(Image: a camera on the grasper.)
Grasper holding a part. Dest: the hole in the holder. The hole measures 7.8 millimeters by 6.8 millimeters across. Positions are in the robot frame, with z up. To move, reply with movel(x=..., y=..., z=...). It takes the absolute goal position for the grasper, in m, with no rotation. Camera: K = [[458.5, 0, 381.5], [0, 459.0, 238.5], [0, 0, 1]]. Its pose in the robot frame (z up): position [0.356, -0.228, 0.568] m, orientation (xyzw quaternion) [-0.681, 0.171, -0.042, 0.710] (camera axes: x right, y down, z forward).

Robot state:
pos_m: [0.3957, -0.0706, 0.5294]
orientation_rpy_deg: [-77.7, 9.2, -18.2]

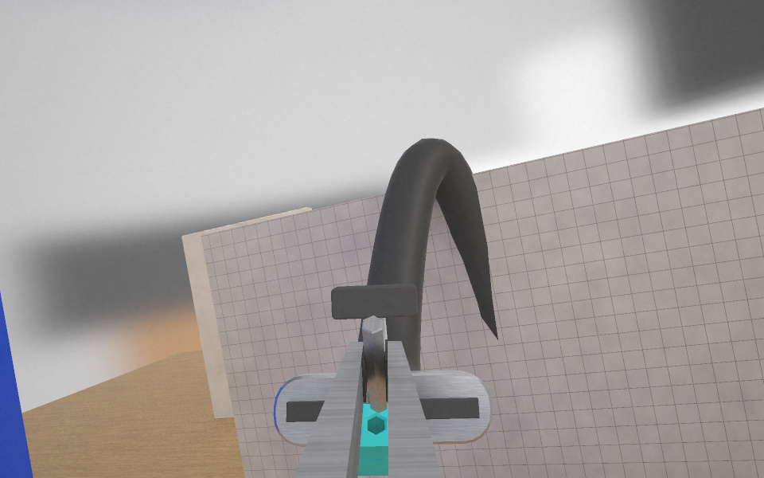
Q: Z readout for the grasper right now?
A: 0.5294

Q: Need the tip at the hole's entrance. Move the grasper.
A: movel(x=0.3950, y=-0.0621, z=0.5196)

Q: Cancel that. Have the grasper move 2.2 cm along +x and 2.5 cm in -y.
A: movel(x=0.4177, y=-0.0956, z=0.5294)
